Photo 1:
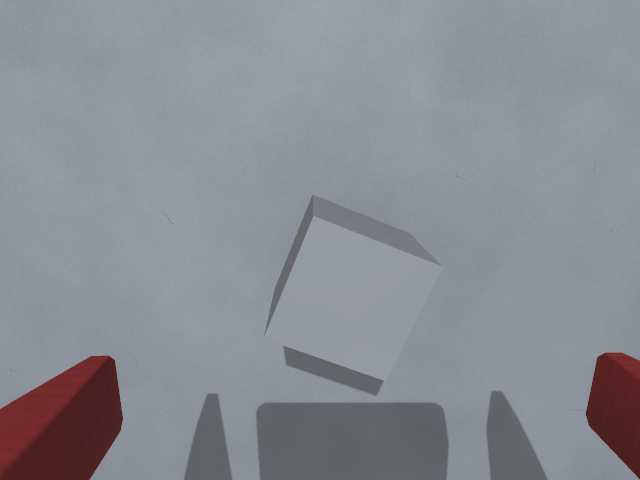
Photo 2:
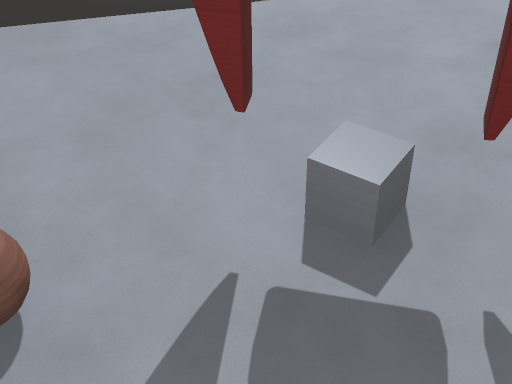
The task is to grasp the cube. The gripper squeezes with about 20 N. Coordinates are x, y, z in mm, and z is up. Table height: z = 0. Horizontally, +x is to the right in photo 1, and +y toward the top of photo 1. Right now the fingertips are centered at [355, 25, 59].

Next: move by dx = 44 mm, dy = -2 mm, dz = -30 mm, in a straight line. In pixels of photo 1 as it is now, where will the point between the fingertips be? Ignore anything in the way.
[502, 325]

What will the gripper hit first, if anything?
The cube

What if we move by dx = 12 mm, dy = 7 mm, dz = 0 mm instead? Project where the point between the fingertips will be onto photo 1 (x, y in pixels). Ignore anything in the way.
[419, 358]

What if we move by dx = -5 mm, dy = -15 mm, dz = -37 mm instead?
[327, 358]
